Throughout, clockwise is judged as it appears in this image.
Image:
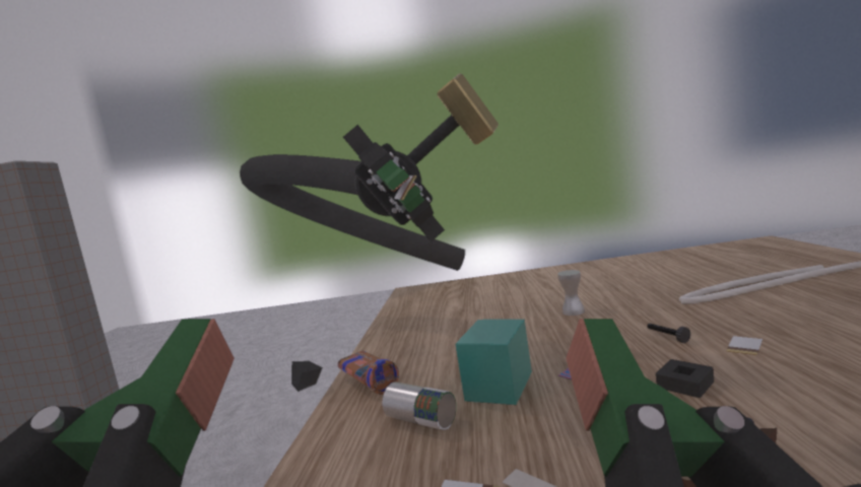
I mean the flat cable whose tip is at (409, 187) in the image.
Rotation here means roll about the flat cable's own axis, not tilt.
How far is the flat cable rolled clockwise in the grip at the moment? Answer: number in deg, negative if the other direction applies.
-20
